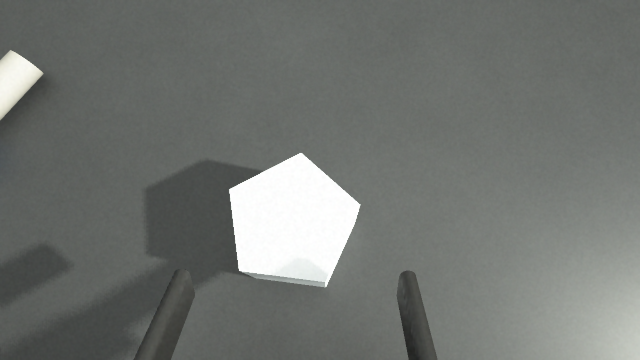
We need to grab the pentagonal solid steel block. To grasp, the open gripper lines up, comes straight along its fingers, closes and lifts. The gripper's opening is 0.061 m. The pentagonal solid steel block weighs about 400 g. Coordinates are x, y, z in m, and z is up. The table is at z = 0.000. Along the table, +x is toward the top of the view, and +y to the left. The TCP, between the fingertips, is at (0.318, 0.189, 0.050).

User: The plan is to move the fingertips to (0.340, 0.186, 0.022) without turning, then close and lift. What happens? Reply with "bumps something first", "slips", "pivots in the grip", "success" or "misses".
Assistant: success

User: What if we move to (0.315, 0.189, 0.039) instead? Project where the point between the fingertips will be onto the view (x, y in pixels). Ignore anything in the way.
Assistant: (297, 293)

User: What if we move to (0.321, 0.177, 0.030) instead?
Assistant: (335, 275)

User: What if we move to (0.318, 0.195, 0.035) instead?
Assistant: (280, 285)

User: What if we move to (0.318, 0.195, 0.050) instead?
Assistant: (275, 282)

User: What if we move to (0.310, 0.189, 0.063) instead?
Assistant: (290, 309)

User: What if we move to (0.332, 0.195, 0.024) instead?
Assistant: (287, 247)
